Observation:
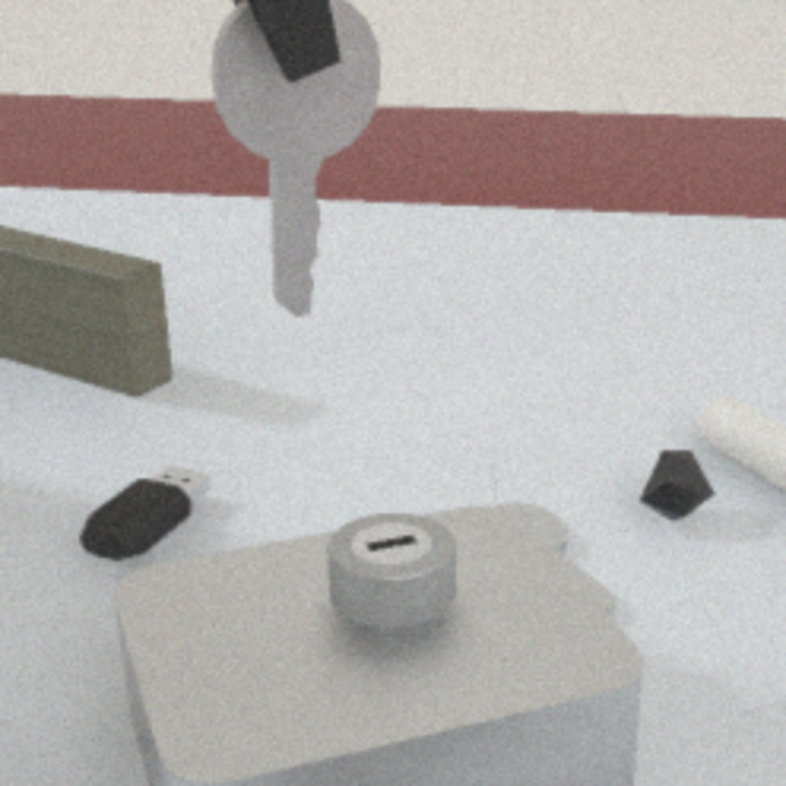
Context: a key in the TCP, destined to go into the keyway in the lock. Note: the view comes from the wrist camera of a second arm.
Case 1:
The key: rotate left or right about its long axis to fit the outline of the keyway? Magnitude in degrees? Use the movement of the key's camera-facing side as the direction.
Unclear from this view: somewhere between 10° left and 19° right. A closer look or another angle would help.

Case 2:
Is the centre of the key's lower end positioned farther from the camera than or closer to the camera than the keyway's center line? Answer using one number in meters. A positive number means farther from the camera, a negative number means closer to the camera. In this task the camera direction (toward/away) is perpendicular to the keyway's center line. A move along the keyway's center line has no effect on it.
-0.0041

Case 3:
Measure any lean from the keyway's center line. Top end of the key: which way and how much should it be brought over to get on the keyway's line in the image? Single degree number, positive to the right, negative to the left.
-2°

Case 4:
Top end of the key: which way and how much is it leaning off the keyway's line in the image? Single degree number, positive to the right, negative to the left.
2°

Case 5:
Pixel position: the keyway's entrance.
(391, 543)

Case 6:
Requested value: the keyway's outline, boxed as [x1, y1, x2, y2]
[364, 534, 418, 552]

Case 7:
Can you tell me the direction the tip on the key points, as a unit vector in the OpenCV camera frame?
[-0.04, 0.87, 0.50]

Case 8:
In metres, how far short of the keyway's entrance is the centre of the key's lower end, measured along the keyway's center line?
0.0462 m

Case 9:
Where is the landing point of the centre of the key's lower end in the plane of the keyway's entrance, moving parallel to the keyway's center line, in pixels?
(314, 558)

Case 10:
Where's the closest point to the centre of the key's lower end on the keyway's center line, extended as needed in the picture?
(385, 301)

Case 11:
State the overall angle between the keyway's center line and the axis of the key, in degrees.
3°
